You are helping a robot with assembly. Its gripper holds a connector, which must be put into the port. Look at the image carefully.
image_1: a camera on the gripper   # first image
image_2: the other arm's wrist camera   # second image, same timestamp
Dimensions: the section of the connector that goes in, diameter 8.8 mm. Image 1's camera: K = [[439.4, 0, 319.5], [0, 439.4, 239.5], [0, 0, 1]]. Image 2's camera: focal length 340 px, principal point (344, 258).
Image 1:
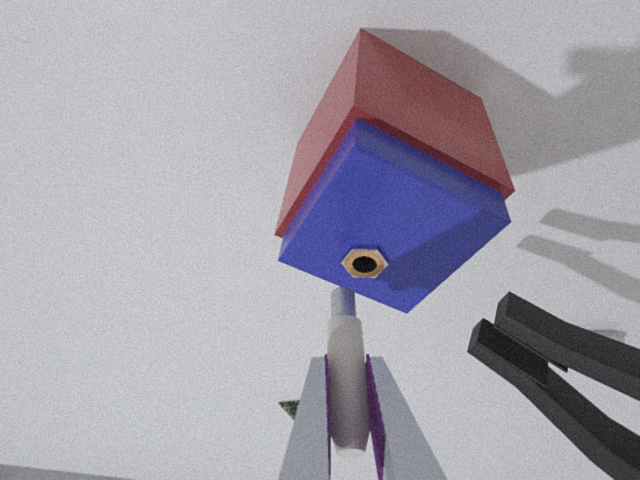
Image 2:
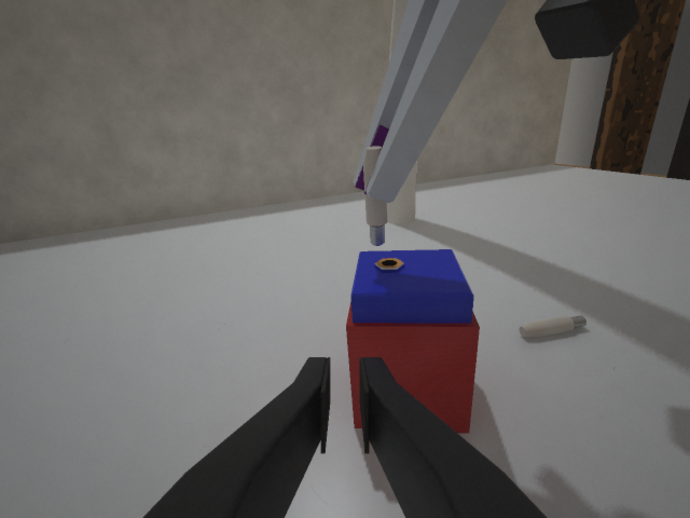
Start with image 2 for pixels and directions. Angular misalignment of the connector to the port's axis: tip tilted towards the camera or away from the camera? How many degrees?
Away, 7°
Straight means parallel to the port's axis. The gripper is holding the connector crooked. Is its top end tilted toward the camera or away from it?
toward
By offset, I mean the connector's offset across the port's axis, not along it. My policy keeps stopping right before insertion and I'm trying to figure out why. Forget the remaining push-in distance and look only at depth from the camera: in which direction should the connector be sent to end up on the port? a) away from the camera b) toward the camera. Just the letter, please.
b
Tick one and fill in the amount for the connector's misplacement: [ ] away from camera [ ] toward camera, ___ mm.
Away from camera, 5.1 mm
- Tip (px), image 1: (342, 291)
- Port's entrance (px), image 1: (364, 264)
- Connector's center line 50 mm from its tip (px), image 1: (349, 433)
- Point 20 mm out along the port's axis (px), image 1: (363, 307)
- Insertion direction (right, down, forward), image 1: [0.10, -0.69, 0.72]
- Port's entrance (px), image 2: (389, 263)
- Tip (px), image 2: (377, 243)
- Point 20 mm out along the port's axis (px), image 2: (388, 230)
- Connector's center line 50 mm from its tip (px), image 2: (374, 158)
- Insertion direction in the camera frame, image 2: [0.07, 0.92, 0.39]
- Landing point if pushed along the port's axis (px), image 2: (378, 260)
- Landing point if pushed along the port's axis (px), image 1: (344, 269)
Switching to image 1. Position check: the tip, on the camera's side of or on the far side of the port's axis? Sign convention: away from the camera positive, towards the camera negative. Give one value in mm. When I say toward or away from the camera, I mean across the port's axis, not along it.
3.6
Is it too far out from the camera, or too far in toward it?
Too far out from the camera, 3.6 mm.
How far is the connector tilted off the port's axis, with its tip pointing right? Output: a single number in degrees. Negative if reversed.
-6
